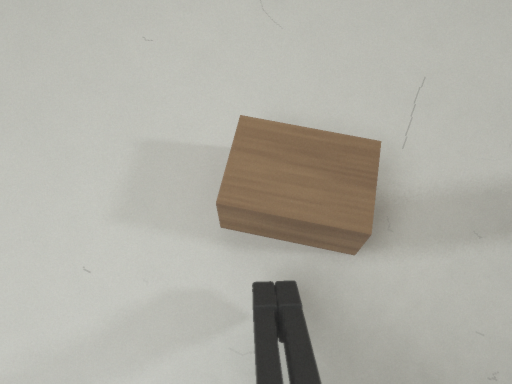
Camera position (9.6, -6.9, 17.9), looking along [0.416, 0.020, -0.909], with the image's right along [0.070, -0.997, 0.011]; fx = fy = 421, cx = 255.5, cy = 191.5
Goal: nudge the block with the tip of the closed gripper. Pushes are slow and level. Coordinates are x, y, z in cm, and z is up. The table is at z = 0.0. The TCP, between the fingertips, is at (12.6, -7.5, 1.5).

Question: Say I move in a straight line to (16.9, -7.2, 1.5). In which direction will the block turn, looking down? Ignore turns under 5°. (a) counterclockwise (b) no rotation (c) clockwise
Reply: c

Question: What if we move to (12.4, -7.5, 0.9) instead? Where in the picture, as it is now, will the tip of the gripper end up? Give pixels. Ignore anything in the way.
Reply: (273, 308)
